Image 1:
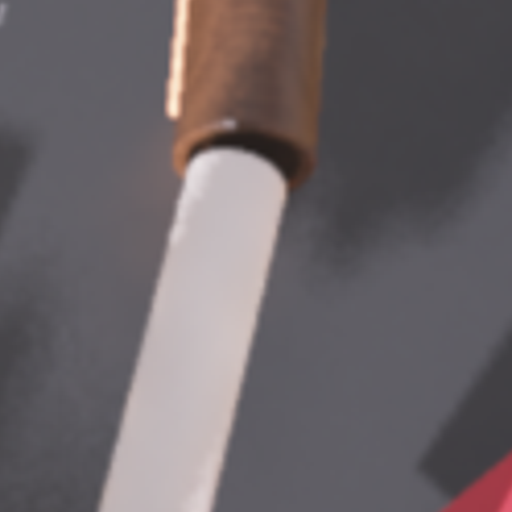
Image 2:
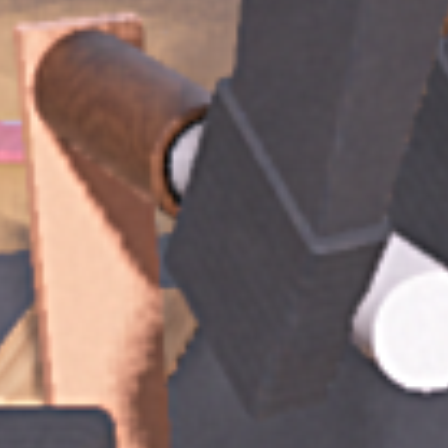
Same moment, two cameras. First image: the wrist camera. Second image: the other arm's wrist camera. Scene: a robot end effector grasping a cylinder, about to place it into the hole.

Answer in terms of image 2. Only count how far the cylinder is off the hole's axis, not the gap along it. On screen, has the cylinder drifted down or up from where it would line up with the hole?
Up

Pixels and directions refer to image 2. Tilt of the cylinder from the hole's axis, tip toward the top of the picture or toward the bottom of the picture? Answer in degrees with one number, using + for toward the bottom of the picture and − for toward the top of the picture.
5

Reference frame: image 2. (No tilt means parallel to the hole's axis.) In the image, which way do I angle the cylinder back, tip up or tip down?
Tip up
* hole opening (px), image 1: (243, 165)
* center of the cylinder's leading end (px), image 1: (236, 183)
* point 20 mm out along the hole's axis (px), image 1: (231, 328)
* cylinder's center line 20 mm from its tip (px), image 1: (198, 337)
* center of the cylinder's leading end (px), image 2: (216, 166)
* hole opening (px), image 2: (212, 168)
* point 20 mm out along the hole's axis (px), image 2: (278, 210)
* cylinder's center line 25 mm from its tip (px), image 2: (268, 207)
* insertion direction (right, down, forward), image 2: [-0.51, -0.38, 0.77]
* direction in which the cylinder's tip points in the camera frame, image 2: [-0.38, -0.33, 0.87]
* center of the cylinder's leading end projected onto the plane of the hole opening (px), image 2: (206, 160)
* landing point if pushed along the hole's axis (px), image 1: (238, 159)
